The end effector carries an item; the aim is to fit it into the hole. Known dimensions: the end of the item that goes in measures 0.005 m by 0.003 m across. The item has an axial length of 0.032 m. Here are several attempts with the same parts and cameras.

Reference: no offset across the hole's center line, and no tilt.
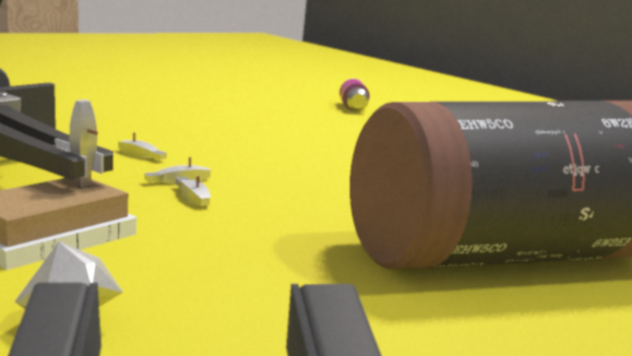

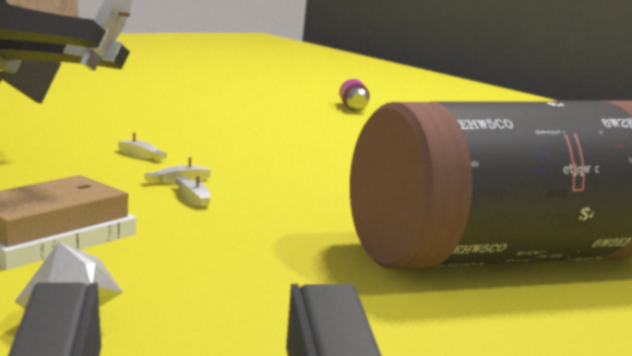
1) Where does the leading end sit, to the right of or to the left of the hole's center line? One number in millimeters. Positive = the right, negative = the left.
1.7
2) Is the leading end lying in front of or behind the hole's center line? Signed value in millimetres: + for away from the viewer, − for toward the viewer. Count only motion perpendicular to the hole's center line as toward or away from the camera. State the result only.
0.9
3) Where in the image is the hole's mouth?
[83, 186]
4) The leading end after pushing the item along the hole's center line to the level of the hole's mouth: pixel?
[88, 186]

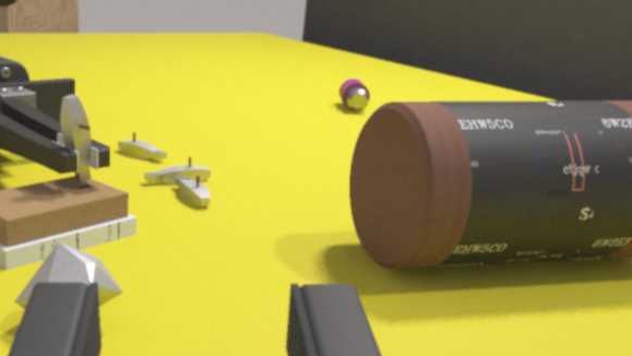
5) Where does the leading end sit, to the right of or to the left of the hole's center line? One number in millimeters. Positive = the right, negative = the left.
0.0
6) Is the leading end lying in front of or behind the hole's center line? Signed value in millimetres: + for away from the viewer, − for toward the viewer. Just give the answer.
0.0
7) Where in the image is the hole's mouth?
[83, 186]
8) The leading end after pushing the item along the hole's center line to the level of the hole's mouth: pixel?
[83, 186]

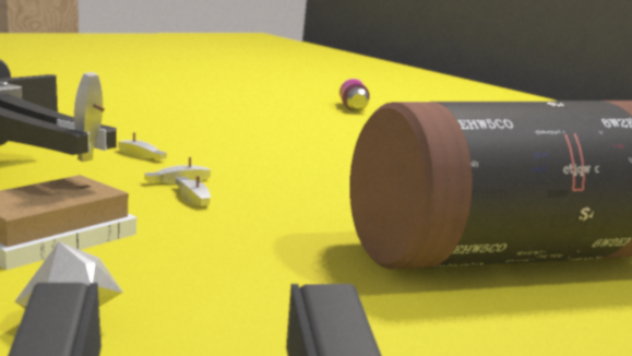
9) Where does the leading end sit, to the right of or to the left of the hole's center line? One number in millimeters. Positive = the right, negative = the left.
0.5
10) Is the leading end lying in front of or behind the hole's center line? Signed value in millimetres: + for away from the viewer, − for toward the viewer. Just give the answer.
-1.4
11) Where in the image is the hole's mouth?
[83, 186]
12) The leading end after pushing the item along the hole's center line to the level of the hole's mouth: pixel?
[85, 187]

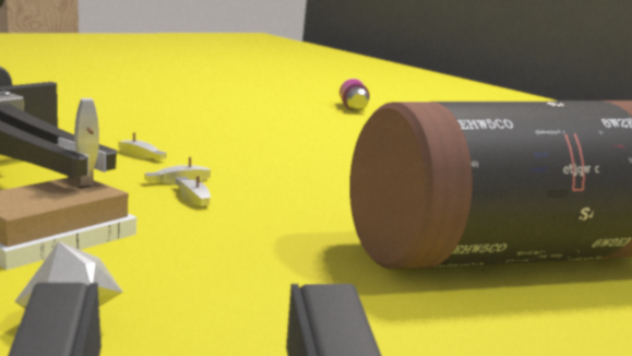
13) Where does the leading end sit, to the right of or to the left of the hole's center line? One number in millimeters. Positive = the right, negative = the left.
0.9
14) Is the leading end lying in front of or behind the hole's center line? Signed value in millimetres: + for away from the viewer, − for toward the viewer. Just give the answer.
0.8
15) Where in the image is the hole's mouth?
[83, 186]
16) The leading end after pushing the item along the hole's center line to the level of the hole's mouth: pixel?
[86, 186]
